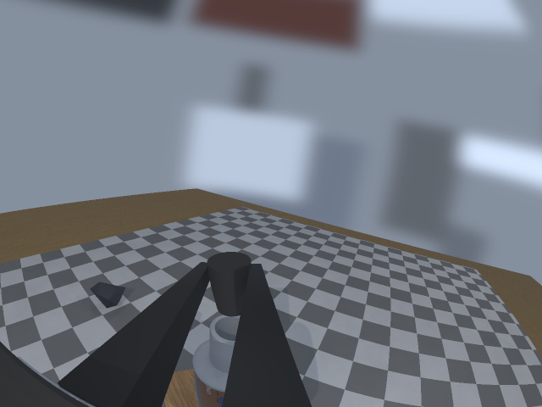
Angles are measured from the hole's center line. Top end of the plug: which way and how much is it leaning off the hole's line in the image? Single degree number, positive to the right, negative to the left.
-9°

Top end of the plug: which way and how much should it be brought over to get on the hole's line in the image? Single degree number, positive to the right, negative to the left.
9°
